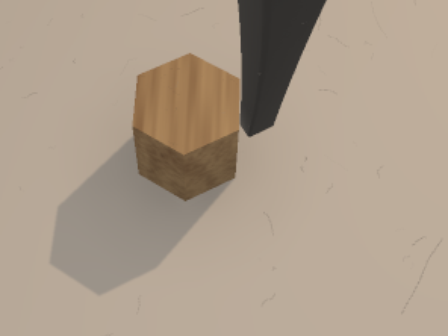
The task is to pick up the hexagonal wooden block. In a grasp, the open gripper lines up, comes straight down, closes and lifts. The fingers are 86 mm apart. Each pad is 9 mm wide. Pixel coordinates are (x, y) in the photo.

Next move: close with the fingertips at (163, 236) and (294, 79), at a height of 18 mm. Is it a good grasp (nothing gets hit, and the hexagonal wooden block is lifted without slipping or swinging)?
No
